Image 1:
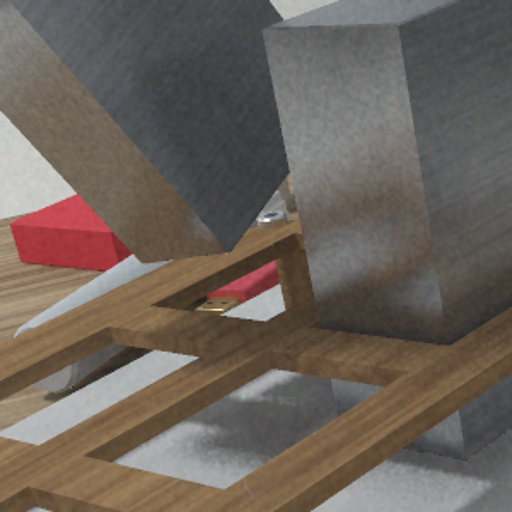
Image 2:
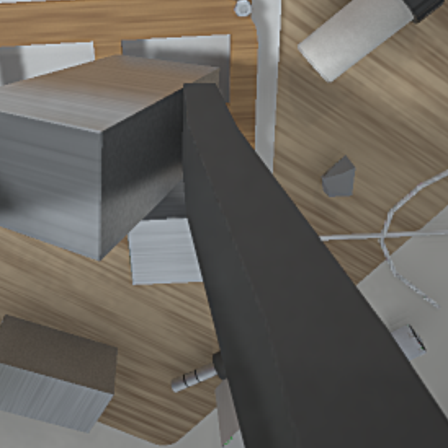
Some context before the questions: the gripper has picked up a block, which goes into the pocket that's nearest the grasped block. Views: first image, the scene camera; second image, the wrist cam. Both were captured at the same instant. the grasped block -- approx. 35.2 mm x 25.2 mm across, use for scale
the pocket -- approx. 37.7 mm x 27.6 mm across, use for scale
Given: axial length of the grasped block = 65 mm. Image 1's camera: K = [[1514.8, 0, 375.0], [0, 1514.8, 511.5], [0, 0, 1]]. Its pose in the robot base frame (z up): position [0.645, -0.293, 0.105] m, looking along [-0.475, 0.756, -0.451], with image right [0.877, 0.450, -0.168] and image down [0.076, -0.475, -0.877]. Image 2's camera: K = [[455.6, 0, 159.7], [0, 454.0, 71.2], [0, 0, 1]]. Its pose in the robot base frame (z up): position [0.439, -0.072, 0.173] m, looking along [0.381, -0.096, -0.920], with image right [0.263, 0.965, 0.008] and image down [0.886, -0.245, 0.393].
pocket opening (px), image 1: [281, 273]
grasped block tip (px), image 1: [242, 183]
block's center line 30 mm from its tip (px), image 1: [123, 41]
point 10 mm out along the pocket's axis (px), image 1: [269, 218]
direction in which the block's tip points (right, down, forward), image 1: [0.57, 0.62, 0.54]
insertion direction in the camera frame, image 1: [0.17, 0.88, 0.45]
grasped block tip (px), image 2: [164, 99]
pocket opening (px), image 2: [177, 74]
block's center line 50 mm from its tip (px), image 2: [69, 151]
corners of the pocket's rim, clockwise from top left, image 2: [120, 40], [231, 34], [230, 106], [127, 111]
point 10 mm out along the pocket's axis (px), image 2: [178, 86]
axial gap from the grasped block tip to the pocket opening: 17.7 mm
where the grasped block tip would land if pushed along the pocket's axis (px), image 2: [163, 76]
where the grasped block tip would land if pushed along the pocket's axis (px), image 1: [264, 284]
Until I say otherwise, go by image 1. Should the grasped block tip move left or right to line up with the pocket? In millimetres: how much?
right, 3.2 mm
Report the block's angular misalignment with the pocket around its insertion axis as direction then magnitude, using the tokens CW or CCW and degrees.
CW 3
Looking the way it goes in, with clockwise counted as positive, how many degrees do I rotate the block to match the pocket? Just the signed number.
-3
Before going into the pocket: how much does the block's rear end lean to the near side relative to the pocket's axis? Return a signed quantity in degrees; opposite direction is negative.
+9
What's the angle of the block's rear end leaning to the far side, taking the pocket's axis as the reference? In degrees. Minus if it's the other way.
-9
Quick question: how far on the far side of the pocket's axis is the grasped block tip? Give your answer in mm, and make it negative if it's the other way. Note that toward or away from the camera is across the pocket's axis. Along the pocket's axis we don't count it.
-3.9
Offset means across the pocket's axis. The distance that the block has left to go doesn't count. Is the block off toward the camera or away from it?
toward
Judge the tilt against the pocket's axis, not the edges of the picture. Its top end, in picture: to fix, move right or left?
right
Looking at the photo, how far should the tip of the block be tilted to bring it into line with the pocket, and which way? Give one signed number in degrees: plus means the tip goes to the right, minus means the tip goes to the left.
-27°
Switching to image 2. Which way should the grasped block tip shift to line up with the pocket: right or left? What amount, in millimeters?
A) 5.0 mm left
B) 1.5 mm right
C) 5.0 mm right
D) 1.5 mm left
C
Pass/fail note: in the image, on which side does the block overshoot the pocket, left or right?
Left
